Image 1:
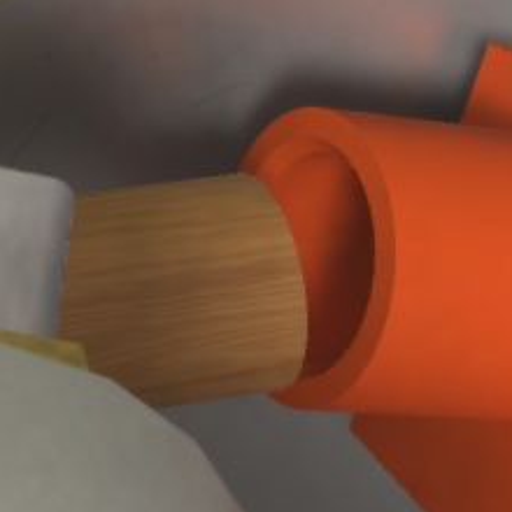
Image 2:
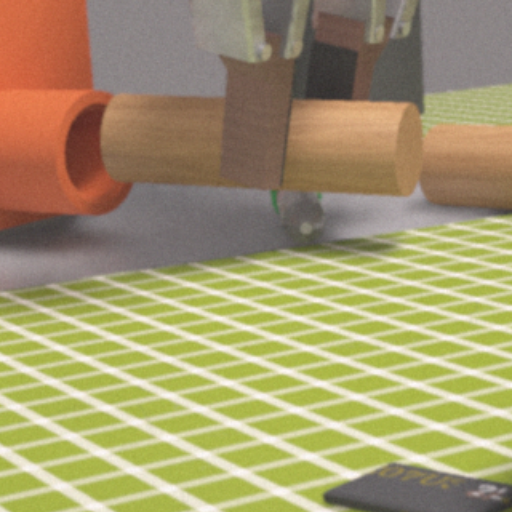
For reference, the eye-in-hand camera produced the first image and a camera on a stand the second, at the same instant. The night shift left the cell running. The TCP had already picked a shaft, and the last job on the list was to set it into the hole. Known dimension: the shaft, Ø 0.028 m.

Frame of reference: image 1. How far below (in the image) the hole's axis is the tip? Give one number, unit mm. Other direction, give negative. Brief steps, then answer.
Tip at (257, 280), hole at (299, 256)
Gap along the axis ≈ 8.5 mm
Pushed straight in, it lands at (314, 285)
Its miss has a component of 28.1 px down in the image
Scale that way ≈ 7.6 px/mm
Offset = 28.1 / 7.6 = 3.7 mm
=> 3.7
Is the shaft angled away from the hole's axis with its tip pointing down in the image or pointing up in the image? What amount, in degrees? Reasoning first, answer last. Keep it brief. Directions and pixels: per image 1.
Tip at (257, 280)
20 mm back along its center line: (109, 301)
If it were straight, that would be at (118, 269)
The difference has a component of 33.1 px down in the image
At about 8.0 px/mm, that's 33.1 / 8.0 = 4.1 mm
Its back end leans asin(4.1 / 20) = 12° that way, so its tip points up in the image
=> 12° up
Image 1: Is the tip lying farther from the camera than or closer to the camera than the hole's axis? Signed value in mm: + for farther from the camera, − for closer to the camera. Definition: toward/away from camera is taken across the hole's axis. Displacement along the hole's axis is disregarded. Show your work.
Image 1: tip at (257, 280), hole at (299, 256)
Image 2: tip at (120, 137), hole at (98, 153)
Let g be the gap along the axis, d the offset away from image 1's camera, and s the offset downward in image 1
s ≈ 3.7 mm
In image 1 it looks 5.0 mm out along the axis: 0.83 g + 0.56 d - 0.01 s = 5.0
In image 2 it looks -5.2 mm across the axis (down is positive): 0.81 d - 0.58 s = -5.2
Solving: g = 8.6 mm, d = -3.8 mm
=> -3.8
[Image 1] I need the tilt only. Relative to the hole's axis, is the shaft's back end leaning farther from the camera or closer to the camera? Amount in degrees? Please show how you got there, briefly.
If it were straight, the shaft would be seen about 58° from end-on
It's seen about 68° from end-on
Its back end leans 68 - 58 = 10° farther from the camera, so its tip points closer to the camera
=> 10° farther
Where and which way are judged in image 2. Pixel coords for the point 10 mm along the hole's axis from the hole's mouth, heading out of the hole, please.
(121, 154)
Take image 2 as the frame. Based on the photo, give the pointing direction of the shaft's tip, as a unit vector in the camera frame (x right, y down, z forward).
[-0.93, -0.09, 0.37]
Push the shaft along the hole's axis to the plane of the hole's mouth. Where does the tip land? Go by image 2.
(100, 137)
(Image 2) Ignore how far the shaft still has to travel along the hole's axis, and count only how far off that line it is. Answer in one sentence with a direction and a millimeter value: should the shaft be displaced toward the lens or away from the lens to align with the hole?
It should be displaced 0.9 mm toward the lens.
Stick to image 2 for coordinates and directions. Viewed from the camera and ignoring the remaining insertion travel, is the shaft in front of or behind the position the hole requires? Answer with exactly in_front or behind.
behind
